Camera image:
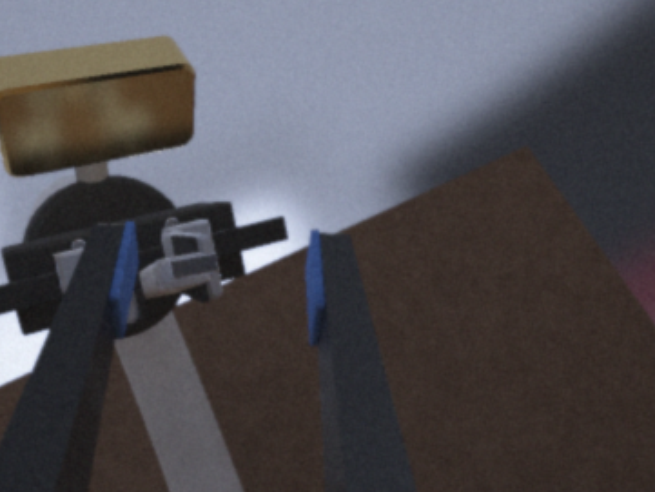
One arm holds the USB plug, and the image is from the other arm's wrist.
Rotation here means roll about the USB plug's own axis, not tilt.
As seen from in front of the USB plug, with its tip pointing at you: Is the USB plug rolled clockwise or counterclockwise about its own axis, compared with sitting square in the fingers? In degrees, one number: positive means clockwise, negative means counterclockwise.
4
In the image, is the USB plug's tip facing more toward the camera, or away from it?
Toward
